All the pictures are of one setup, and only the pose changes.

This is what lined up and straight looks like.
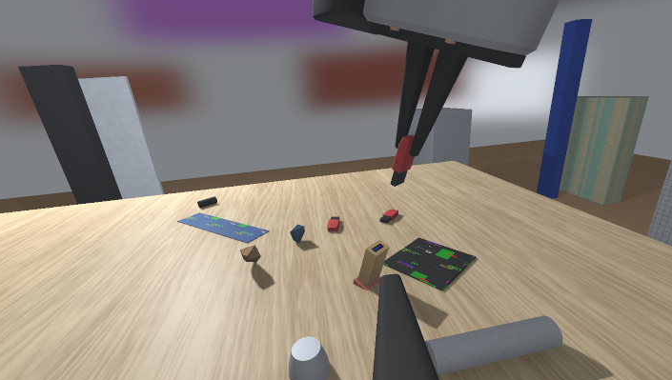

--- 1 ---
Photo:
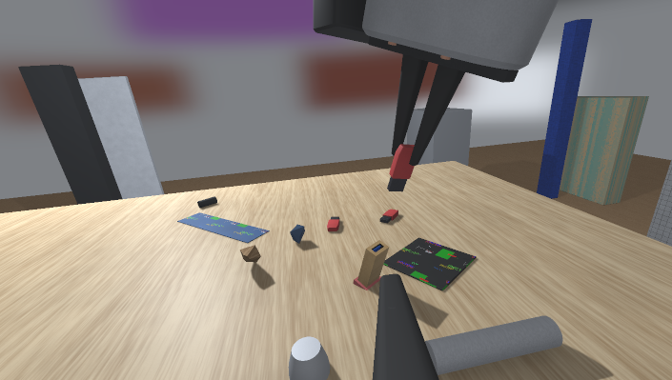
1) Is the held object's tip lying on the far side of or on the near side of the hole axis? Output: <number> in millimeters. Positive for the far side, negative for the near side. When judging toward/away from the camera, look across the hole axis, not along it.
+2.2
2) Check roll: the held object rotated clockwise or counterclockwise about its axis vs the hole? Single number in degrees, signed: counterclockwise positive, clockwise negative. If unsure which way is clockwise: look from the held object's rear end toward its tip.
-30.8
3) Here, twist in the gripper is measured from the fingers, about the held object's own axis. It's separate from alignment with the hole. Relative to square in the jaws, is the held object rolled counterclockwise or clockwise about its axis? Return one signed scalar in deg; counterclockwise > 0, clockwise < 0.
-30.8
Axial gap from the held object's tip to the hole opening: 58.0 mm

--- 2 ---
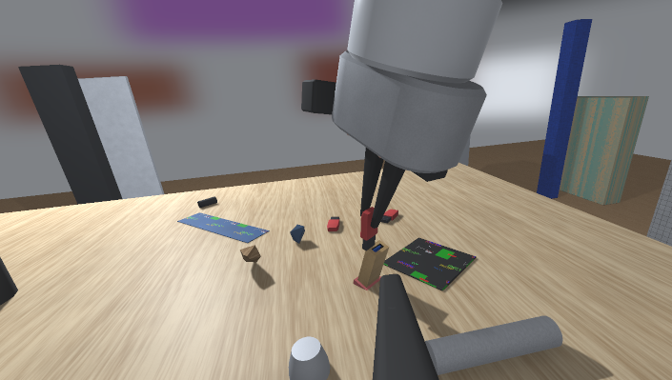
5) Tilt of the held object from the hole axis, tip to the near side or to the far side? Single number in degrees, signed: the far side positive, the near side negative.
-1.2
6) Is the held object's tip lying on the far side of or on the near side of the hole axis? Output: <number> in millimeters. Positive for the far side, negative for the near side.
-3.3
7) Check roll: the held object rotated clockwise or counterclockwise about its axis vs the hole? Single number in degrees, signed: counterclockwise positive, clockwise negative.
+0.2
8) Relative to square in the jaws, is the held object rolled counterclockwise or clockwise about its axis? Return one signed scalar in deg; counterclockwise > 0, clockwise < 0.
+12.4
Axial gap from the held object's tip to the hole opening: 0.9 mm

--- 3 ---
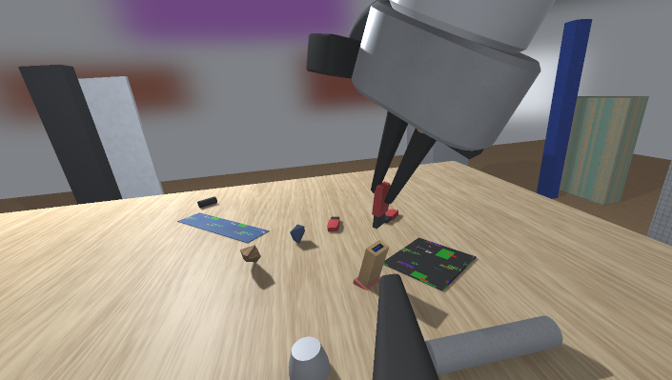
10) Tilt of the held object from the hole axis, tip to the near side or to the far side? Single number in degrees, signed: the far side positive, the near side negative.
-3.6
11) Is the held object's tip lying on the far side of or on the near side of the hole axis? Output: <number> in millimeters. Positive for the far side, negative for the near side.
-1.6
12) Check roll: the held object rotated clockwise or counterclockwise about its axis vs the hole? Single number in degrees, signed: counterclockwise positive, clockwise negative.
+7.7
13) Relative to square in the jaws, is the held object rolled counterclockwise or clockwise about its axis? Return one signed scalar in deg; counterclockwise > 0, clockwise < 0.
+7.8
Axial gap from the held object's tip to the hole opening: 24.5 mm

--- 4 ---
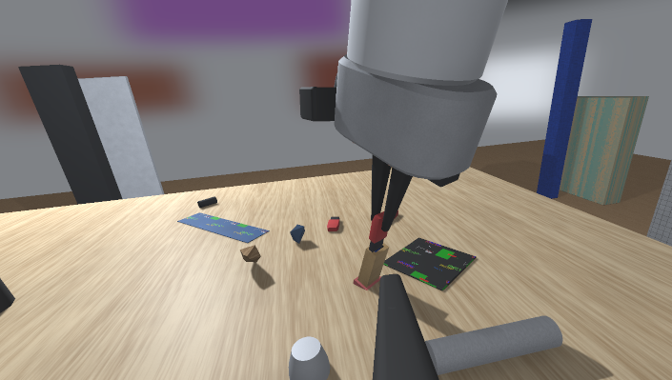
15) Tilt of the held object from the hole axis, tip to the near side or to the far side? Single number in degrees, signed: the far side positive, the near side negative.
+3.0
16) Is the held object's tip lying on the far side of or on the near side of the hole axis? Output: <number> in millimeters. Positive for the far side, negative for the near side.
-3.1
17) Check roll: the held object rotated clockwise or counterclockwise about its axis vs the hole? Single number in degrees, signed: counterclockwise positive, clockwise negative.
-7.3
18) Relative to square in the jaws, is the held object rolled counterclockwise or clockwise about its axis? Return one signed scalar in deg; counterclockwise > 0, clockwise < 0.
+0.9
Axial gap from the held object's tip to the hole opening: 1.3 mm

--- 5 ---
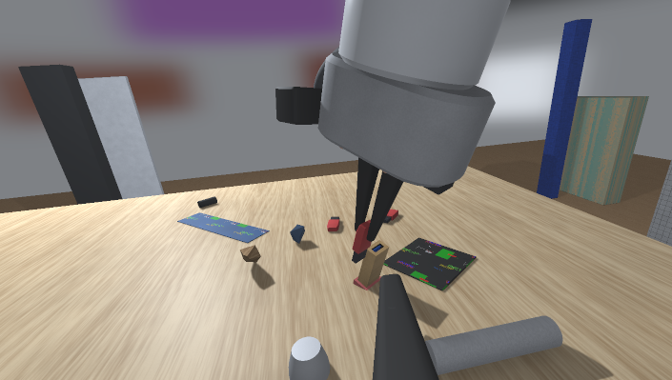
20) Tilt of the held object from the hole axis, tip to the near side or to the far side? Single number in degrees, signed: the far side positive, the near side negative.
0.0
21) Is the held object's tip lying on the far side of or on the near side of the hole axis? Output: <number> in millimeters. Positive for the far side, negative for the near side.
-20.3
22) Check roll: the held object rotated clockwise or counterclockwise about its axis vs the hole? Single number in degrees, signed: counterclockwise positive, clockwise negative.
-0.4
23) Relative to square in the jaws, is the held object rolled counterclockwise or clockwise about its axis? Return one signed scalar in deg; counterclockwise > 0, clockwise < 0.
-0.4
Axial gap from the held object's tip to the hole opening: 0.2 mm

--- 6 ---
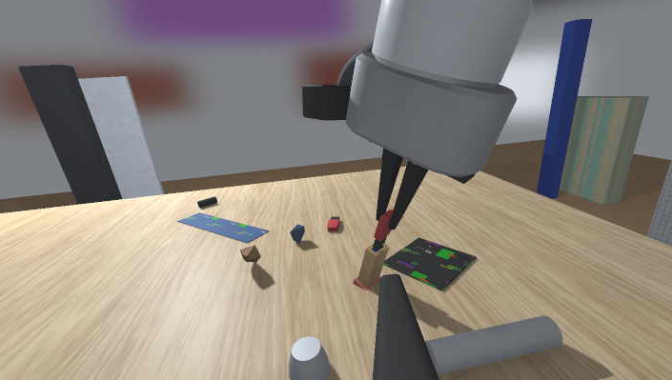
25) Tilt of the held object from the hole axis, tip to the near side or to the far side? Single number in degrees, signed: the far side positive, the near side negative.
+6.3
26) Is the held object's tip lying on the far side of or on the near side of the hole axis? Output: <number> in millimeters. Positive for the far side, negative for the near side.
+1.9
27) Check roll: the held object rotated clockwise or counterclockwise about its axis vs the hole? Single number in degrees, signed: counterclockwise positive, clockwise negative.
+2.5
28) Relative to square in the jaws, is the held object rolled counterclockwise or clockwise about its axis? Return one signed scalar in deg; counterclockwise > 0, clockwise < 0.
-0.1
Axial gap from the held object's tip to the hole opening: 1.8 mm

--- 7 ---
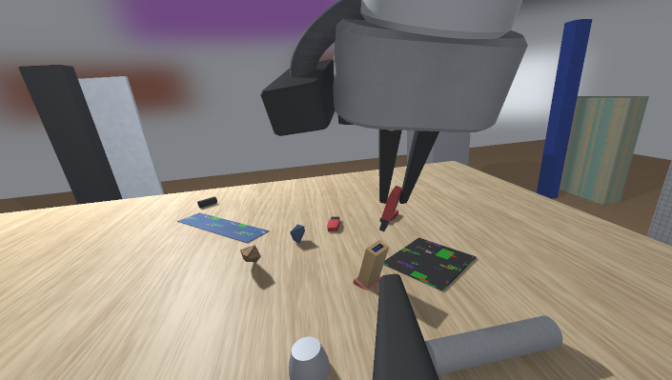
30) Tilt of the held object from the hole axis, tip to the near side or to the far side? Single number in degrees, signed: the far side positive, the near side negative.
-1.2
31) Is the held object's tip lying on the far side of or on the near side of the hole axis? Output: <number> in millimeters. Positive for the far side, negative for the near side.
-1.9
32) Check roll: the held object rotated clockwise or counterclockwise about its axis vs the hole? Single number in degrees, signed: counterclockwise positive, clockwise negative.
+19.6
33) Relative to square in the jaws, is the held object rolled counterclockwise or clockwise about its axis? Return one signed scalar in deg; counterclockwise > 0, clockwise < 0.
-28.8
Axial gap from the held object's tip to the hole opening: 24.3 mm
